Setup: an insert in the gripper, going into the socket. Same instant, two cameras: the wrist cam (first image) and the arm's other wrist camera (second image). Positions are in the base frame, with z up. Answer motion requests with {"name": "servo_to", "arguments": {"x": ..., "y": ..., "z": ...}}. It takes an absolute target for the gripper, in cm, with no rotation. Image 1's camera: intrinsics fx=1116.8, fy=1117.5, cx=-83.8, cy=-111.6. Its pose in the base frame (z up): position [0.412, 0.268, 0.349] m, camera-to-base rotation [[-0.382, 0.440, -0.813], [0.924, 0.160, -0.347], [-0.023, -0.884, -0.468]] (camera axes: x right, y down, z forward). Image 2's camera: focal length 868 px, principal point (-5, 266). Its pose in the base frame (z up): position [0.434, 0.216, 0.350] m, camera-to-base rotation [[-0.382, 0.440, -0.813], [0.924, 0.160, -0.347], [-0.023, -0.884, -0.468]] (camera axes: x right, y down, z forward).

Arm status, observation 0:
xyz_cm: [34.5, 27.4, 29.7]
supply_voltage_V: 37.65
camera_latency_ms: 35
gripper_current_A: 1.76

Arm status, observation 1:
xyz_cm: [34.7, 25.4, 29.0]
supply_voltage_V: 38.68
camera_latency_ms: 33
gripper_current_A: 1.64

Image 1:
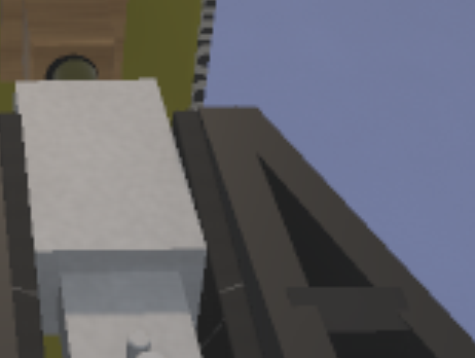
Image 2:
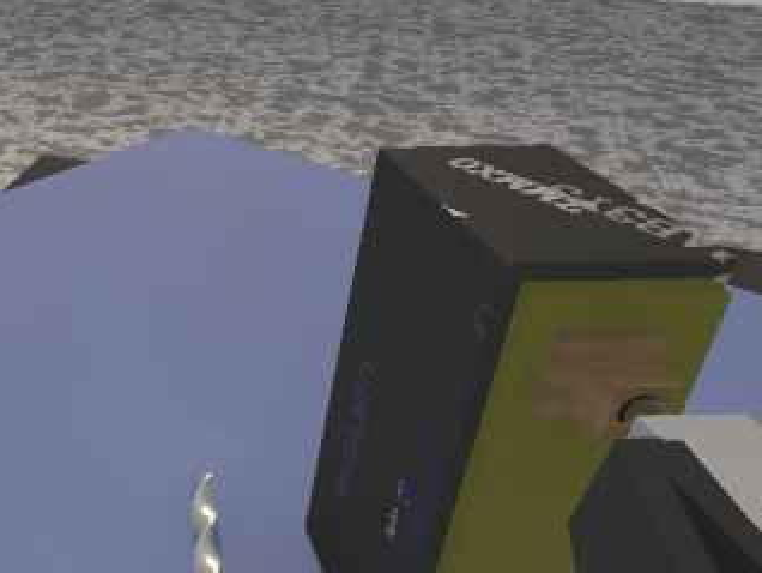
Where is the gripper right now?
[34.7, 25.4, 29.0]
